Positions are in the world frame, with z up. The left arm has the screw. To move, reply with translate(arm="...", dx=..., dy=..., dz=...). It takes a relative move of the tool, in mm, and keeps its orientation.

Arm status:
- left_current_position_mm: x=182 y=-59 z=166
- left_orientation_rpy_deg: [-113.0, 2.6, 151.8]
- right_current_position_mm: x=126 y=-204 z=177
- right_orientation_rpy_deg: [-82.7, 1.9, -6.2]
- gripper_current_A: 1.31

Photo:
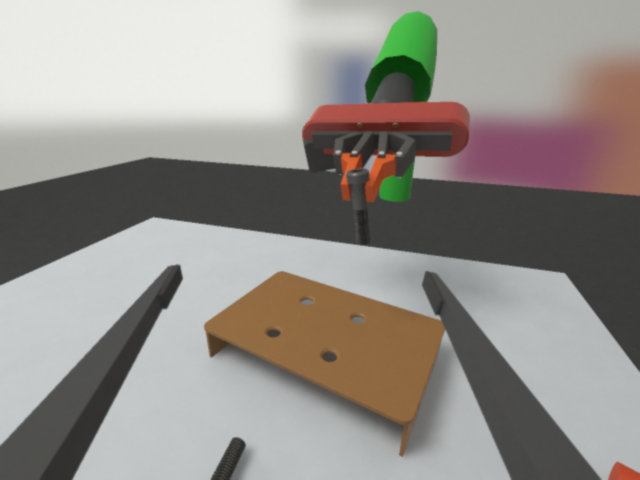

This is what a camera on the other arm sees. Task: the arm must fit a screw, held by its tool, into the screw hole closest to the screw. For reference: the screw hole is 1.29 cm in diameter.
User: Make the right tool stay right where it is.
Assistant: translate(arm="right", dx=0, dy=0, dz=0)
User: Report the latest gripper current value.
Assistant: 1.31 A
